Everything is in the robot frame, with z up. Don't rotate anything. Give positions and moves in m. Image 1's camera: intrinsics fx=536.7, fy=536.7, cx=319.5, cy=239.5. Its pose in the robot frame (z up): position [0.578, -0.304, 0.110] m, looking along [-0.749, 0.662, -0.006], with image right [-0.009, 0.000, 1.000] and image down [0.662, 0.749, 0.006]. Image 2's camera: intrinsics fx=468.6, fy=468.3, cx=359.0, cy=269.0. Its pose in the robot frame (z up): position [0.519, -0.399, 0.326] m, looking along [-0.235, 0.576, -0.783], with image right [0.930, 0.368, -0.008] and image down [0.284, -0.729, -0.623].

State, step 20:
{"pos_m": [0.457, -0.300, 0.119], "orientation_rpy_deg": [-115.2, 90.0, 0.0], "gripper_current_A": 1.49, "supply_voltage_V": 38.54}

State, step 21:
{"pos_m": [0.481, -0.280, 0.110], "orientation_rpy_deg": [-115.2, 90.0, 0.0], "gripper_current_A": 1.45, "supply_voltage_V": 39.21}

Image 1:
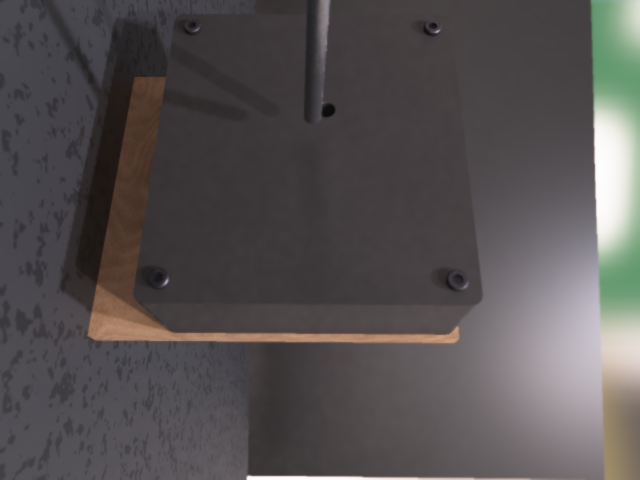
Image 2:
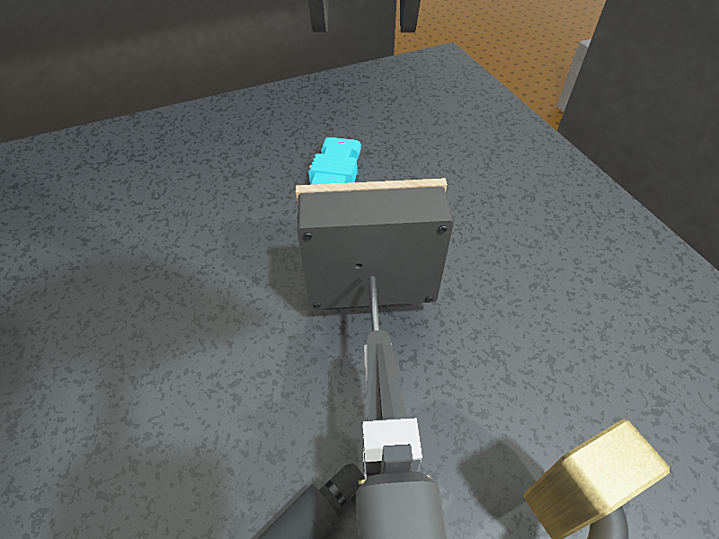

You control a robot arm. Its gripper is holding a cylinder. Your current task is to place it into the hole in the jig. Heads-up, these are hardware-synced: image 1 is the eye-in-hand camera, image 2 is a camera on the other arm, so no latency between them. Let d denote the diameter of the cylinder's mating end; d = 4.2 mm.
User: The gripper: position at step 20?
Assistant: [0.457, -0.300, 0.119]
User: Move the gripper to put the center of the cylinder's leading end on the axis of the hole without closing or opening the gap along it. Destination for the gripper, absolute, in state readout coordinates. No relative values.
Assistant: [0.474, -0.283, 0.113]
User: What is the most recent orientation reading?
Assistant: [-115.2, 90.0, 0.0]
